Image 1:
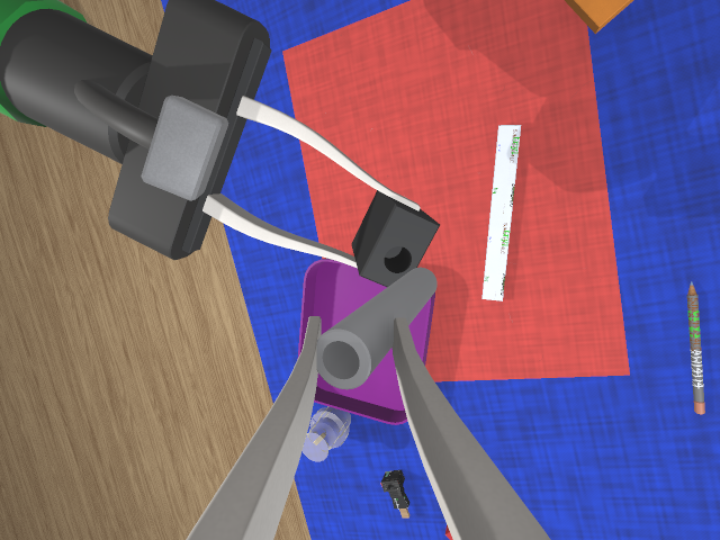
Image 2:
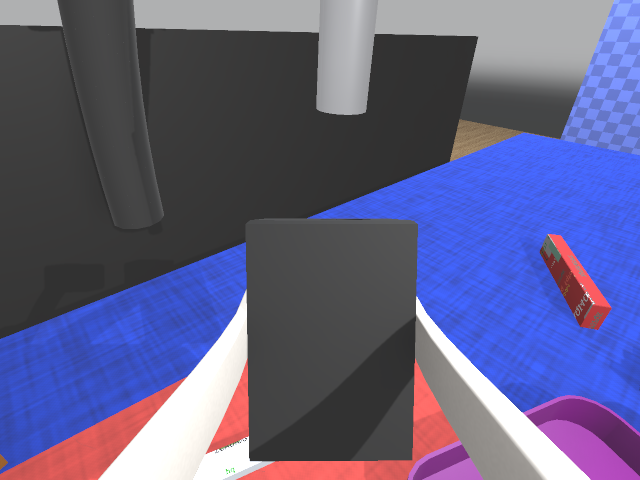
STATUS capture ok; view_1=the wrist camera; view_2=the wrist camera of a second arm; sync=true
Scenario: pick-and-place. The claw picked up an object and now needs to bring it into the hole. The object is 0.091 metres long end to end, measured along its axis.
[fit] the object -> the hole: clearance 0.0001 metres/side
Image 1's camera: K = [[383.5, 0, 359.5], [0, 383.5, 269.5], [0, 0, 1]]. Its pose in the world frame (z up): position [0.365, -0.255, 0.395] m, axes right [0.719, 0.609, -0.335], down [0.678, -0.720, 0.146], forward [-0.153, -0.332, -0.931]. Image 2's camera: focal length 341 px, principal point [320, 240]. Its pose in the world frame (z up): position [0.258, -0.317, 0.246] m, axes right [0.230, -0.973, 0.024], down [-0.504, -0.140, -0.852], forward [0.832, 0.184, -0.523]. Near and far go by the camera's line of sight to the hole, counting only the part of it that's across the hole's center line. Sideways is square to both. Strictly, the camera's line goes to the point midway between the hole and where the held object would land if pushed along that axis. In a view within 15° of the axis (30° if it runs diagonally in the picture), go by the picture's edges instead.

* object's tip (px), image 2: [341, 109]
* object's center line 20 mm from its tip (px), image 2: [347, 29]
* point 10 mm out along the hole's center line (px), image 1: [401, 266]
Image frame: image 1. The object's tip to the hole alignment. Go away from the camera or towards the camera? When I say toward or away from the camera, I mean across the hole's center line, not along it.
towards
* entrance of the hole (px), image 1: [398, 260]
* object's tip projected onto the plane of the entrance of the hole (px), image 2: [340, 219]
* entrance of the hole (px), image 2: [346, 219]
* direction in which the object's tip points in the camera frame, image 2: [-0.04, 0.85, 0.53]
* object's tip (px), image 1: [420, 283]
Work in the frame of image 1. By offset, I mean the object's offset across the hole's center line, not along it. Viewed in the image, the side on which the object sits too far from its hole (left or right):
Right
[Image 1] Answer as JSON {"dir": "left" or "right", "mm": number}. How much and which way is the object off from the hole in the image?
{"dir": "right", "mm": 3.4}
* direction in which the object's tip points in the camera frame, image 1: [0.35, -0.16, 0.92]
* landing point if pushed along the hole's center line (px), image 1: [406, 260]
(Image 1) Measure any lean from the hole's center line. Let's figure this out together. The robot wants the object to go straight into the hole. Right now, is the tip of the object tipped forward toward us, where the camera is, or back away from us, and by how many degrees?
Back away from us, 22 degrees.
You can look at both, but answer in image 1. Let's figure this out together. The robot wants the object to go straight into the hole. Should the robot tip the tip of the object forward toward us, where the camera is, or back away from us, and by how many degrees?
Forward toward us, 22 degrees.
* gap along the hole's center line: 32.1 mm
